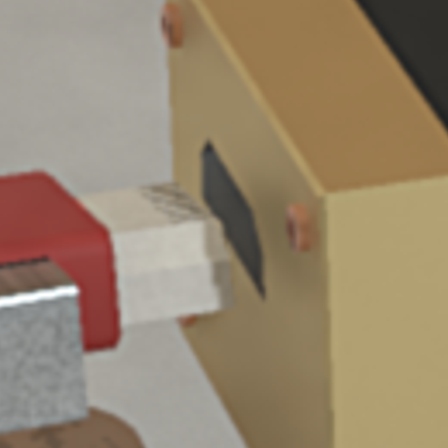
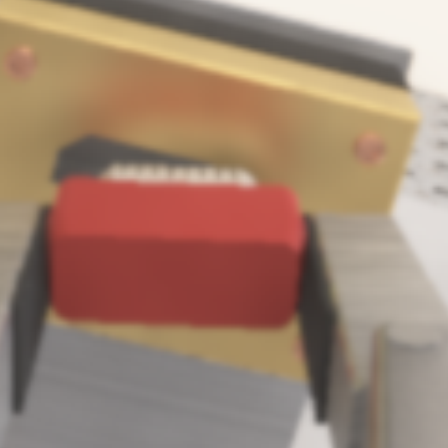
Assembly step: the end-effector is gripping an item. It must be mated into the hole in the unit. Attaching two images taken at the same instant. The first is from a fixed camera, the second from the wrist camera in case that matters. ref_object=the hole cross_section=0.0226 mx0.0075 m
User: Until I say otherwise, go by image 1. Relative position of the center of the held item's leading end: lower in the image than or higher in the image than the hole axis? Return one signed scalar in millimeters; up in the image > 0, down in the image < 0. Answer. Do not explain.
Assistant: -2.0
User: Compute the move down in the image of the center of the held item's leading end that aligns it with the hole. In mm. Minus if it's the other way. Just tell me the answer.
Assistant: -2.0
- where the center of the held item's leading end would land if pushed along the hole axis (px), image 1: x=244, y=233
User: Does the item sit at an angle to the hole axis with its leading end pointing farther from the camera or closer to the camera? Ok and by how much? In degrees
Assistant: farther, 1 deg
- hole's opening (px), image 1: x=231, y=211
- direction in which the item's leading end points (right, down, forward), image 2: [0.03, -0.26, 0.96]
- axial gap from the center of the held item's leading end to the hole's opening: 3.9 mm
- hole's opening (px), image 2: x=143, y=176
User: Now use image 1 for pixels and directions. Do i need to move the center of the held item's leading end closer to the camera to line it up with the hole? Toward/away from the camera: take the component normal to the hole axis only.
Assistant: no
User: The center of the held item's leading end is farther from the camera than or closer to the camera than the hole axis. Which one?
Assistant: closer
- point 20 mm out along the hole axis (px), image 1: x=10, y=244
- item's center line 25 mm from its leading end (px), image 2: x=174, y=271
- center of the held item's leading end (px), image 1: x=201, y=239
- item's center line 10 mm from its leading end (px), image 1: x=90, y=255
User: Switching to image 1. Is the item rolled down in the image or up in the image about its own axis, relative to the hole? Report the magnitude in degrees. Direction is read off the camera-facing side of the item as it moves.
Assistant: up, 12 deg
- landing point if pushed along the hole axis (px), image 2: x=178, y=184
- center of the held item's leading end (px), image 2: x=177, y=194
